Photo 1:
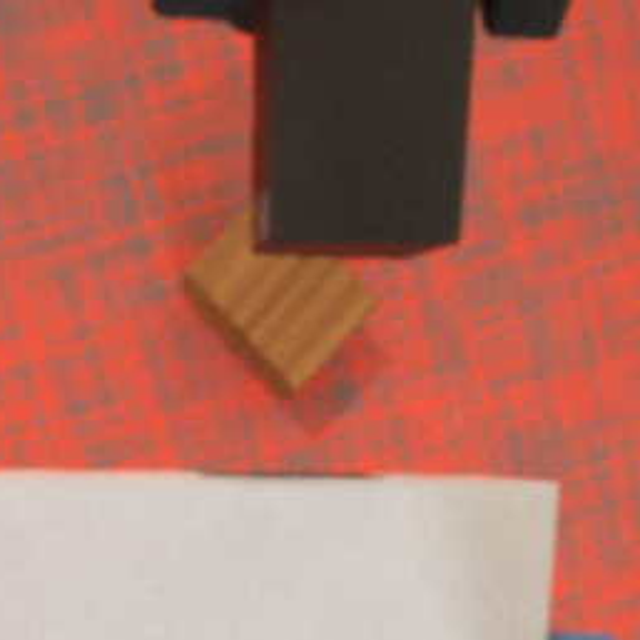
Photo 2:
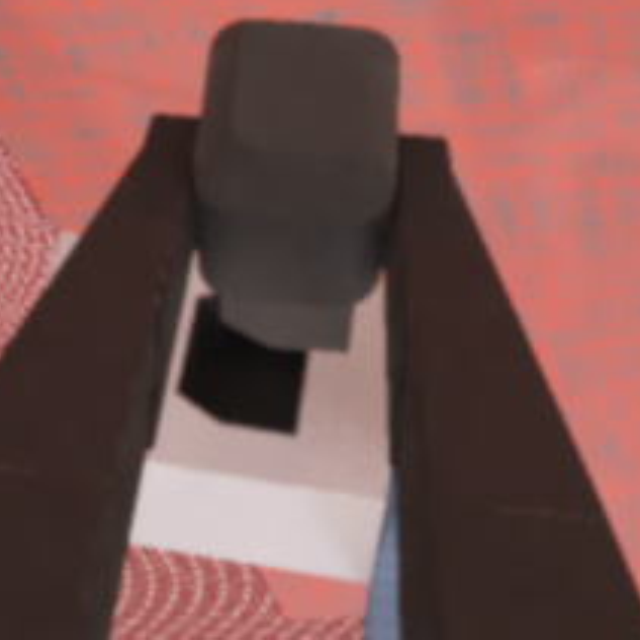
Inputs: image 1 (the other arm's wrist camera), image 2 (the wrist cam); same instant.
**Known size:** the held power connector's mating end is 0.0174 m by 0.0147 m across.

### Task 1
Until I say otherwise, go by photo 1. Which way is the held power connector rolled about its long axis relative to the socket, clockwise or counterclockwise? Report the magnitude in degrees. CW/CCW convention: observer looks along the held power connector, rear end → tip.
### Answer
counterclockwise, 5°
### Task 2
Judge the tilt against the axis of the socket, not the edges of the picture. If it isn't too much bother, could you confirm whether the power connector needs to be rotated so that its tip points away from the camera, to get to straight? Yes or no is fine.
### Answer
No
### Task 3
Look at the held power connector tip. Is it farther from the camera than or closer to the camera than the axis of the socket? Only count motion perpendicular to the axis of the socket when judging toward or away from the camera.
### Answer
farther
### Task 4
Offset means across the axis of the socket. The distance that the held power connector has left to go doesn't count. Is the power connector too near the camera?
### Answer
No
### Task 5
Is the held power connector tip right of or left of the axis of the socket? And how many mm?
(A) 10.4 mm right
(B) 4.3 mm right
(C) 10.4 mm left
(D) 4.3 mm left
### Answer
B
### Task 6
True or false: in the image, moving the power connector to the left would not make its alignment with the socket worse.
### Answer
True
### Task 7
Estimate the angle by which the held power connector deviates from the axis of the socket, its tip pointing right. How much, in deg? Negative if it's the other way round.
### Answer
0
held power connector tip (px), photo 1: (345, 250)
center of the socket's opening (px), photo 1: (289, 475)
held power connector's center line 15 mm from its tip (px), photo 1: (353, 45)
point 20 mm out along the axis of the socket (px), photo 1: (294, 225)
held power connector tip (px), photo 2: (290, 274)
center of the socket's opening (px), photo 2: (246, 353)
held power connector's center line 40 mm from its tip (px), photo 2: (300, 105)
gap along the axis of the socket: 18.4 mm
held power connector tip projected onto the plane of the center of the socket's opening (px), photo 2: (284, 347)
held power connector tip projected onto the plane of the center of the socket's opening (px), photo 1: (338, 475)
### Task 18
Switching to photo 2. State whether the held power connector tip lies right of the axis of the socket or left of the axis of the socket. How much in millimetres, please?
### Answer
right, 4.6 mm
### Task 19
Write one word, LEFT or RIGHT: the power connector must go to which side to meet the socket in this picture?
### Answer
LEFT
